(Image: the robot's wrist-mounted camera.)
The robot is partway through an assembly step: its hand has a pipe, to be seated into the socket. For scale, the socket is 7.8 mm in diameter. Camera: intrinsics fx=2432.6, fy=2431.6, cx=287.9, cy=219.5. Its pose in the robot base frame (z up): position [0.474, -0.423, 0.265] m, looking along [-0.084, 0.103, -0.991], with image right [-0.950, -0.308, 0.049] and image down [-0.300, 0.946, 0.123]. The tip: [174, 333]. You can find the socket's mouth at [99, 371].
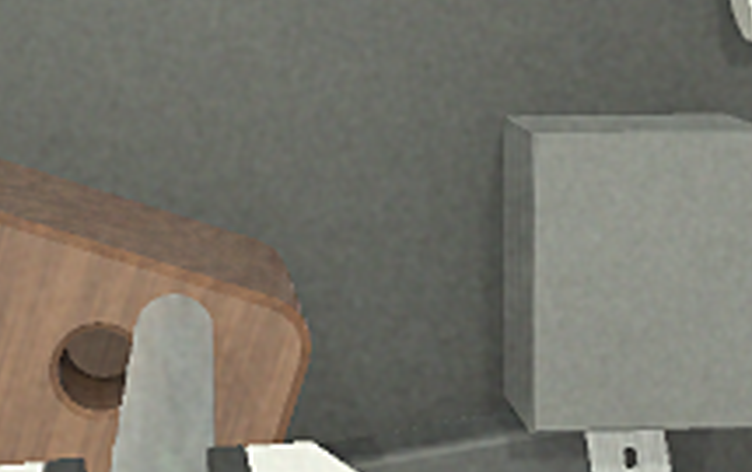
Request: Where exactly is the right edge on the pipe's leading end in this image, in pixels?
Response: [213, 333]
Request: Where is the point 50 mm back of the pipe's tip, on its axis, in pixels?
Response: [164, 457]
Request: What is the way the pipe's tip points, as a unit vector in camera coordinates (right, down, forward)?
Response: [-0.03, -0.13, 0.99]
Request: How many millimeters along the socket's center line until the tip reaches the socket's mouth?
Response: Can't tell exactly when looking along the axis: about 0 to 17 mm. A side view would help.
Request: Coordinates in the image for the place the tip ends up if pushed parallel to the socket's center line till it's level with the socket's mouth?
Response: [174, 330]
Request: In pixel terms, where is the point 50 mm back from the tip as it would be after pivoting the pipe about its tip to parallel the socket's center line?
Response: [175, 451]
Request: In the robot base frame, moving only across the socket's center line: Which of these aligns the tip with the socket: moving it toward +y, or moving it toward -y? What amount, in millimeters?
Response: +y, 5.7 mm
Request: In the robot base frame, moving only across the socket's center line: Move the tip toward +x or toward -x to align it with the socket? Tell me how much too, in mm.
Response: +x, 5.5 mm
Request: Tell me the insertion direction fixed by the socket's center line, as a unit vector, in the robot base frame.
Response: [0.00, 0.00, -1.00]
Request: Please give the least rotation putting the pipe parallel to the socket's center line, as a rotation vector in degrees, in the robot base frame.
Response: [1, -1, 0]
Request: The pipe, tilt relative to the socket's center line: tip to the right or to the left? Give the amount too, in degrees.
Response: Right, 1.0°
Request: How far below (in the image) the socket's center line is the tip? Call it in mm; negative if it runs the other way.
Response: -3.8
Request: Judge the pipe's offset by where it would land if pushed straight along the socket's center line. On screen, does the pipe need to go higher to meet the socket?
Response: No
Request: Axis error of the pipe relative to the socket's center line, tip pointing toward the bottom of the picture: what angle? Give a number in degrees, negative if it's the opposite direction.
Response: -0.6
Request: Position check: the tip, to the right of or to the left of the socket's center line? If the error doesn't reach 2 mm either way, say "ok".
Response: Right
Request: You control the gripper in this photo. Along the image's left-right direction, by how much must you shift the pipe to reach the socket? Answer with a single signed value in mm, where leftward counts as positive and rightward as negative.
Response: +7.0 mm
